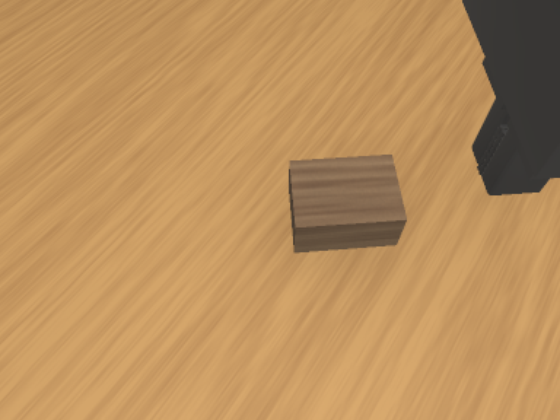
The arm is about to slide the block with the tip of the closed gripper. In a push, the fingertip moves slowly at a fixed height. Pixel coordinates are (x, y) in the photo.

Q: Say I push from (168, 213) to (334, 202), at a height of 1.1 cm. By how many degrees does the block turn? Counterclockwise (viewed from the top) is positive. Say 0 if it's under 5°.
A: 0
